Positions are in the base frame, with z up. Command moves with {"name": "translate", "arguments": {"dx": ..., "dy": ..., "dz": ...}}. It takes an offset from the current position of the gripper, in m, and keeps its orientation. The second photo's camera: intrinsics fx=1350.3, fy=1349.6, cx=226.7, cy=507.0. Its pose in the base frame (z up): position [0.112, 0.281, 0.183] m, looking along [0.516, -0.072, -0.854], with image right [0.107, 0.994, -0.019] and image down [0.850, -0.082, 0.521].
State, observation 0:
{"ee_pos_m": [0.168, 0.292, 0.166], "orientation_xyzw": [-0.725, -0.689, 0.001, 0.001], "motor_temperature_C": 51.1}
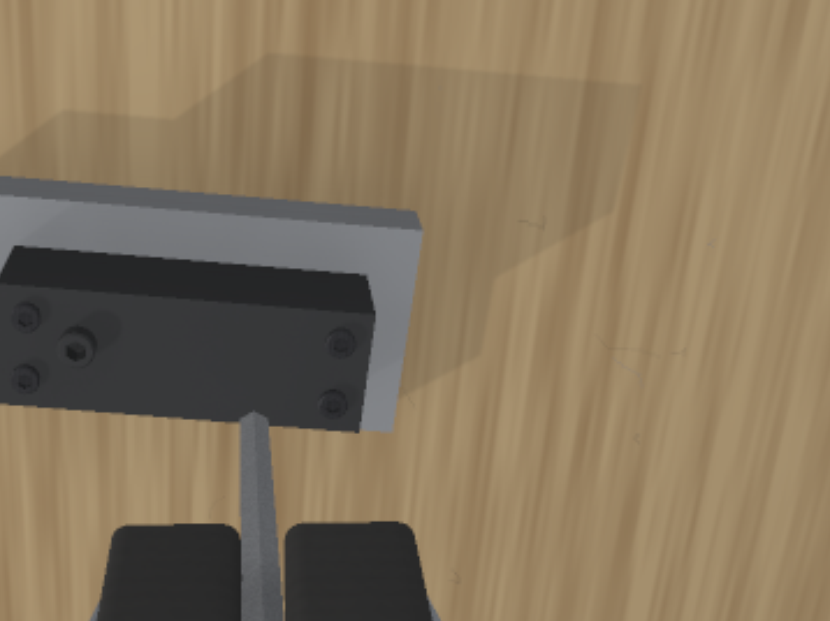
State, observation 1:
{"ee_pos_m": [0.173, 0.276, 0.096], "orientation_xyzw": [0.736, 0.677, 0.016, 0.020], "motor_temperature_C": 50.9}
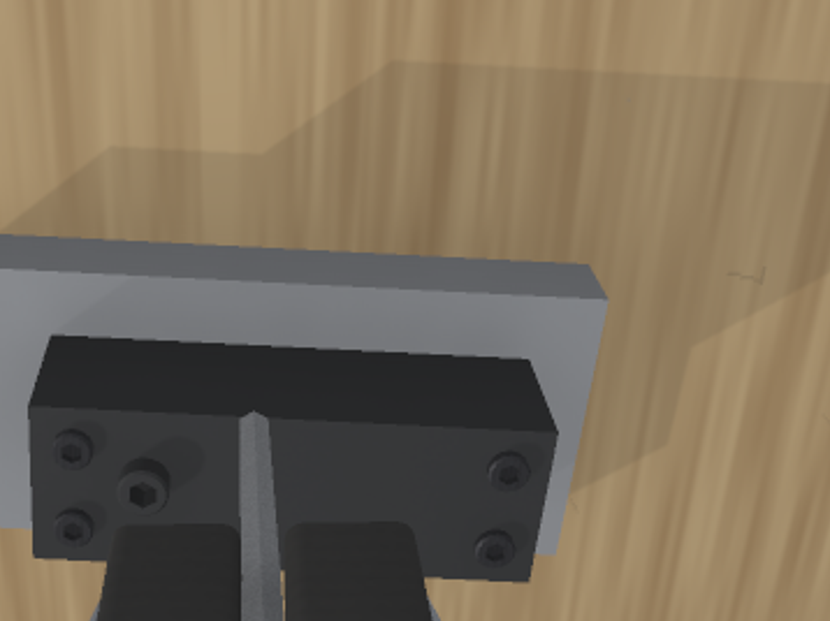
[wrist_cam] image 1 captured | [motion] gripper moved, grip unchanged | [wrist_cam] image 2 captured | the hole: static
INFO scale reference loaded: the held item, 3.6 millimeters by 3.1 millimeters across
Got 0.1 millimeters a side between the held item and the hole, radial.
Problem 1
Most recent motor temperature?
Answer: 50.9 C

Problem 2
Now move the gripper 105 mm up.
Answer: {"name": "translate", "arguments": {"dx": 0.000, "dy": 0.000, "dz": 0.105}}

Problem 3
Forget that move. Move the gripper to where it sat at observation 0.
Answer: {"name": "translate", "arguments": {"dx": -0.005, "dy": 0.016, "dz": 0.070}}
